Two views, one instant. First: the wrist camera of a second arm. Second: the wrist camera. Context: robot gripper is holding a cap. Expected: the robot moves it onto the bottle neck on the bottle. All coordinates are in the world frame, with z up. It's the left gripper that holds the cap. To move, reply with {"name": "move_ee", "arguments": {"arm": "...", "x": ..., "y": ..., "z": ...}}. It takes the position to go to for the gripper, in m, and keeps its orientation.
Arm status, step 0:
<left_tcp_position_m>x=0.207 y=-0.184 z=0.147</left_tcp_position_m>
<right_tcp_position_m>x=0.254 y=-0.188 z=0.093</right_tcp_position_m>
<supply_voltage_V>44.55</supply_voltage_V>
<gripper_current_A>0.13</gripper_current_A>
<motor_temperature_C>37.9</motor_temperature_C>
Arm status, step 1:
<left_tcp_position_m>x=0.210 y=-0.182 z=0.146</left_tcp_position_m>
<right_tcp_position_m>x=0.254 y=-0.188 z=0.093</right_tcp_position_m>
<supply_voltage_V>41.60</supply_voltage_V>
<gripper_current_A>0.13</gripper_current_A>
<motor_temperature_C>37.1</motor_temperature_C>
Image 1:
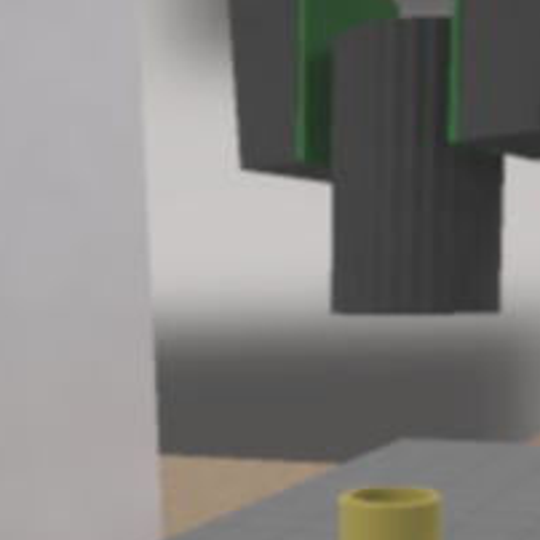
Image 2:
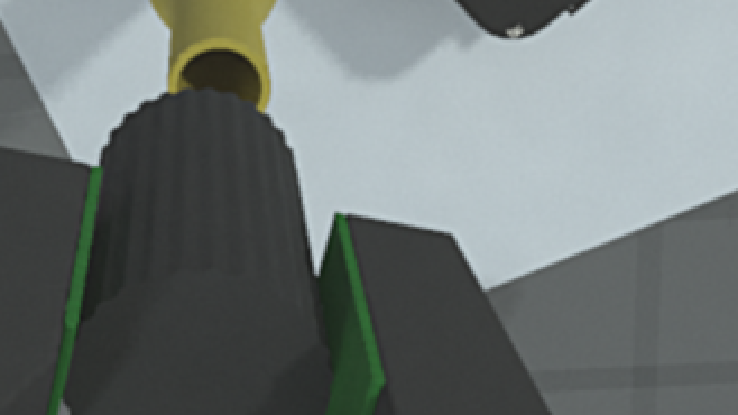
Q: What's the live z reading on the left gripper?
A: 0.146 m

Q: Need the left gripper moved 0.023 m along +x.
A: {"name": "move_ee", "arguments": {"arm": "left", "x": 0.233, "y": -0.182, "z": 0.146}}
